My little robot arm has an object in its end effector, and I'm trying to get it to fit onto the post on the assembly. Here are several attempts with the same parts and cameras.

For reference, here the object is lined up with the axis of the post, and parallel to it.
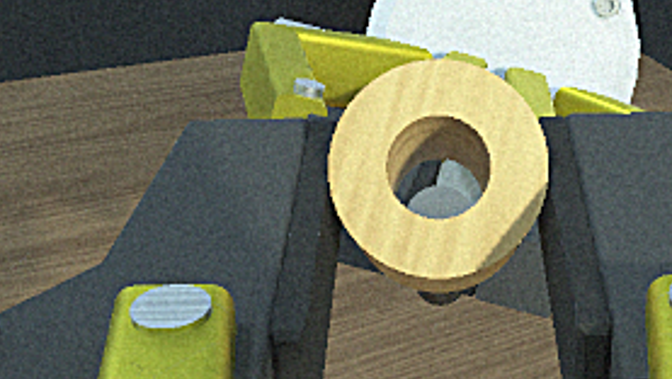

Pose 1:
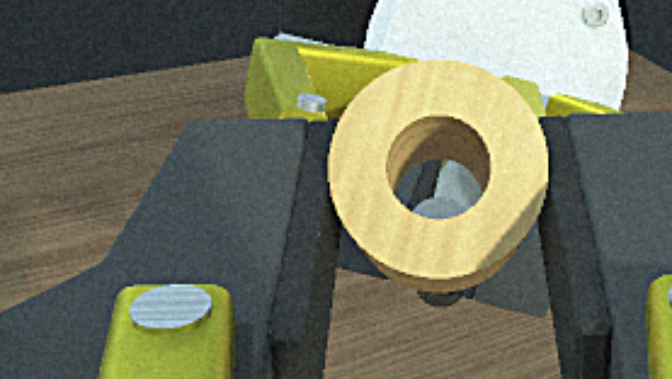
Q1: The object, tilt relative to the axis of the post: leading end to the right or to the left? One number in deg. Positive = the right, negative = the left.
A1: 0

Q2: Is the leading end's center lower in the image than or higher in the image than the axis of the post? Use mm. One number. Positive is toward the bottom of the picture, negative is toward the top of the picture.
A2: 0.0
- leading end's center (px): (439, 201)

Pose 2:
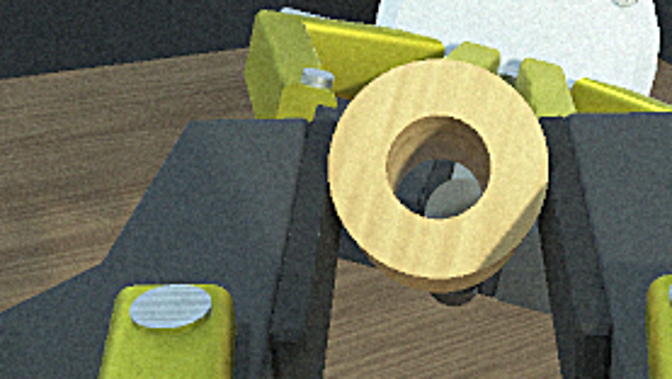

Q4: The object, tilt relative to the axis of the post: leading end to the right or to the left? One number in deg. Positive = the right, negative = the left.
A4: 0

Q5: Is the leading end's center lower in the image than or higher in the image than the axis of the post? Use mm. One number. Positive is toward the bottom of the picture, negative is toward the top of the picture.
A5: -0.5
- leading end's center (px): (439, 201)

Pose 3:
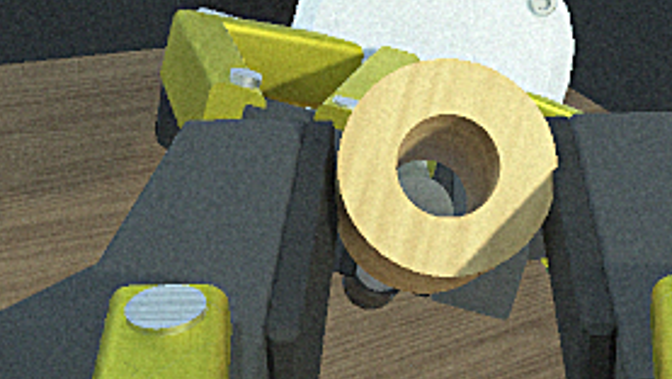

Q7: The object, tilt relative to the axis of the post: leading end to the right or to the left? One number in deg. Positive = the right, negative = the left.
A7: 0

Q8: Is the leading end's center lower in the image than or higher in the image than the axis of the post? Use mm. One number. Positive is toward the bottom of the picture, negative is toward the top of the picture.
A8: 0.0
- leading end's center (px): (424, 202)

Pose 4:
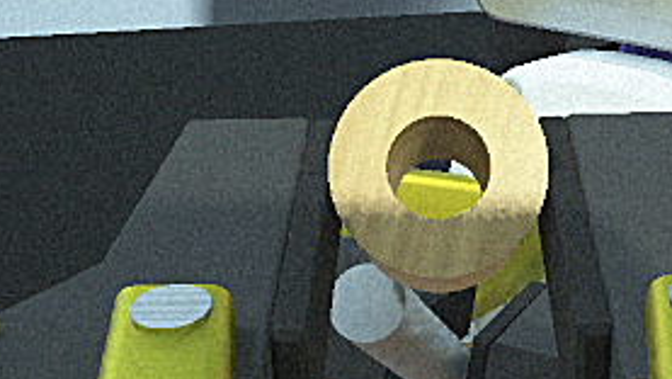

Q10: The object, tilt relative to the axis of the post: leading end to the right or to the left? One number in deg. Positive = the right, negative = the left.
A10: -11

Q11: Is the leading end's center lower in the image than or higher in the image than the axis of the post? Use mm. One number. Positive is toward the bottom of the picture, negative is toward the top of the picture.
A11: -8.3
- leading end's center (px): (439, 201)

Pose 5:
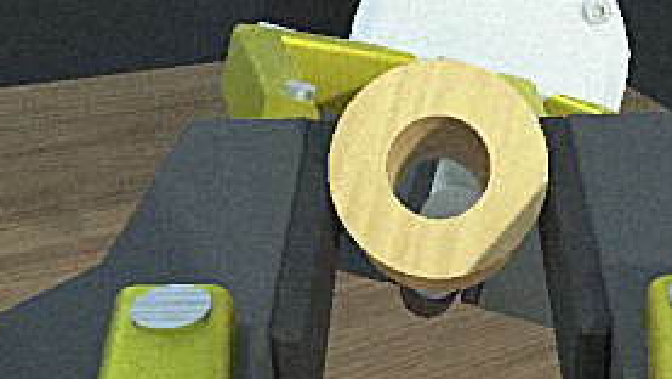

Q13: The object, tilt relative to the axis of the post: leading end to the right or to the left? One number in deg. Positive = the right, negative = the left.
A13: 2

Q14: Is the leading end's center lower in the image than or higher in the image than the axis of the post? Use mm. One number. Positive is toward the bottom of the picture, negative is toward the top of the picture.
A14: -0.7
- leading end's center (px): (439, 201)

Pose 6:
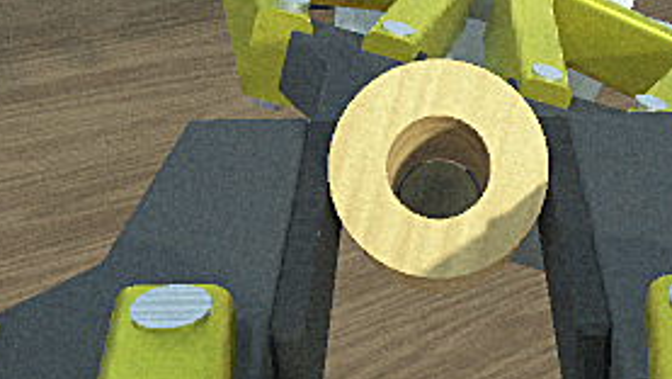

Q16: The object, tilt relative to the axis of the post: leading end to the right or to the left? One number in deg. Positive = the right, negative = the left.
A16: 1

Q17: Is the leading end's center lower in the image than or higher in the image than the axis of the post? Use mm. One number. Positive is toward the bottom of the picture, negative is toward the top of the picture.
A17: 0.1
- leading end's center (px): (439, 201)

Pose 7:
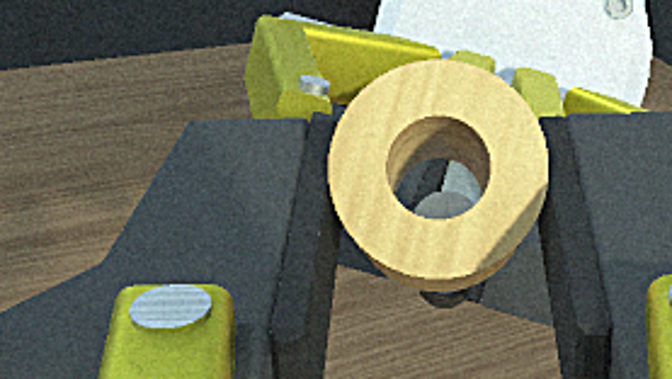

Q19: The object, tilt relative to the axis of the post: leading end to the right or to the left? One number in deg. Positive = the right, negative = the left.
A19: 0

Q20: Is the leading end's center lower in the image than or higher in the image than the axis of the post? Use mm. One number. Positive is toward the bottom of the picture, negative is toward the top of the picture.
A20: -1.2
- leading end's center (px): (439, 201)
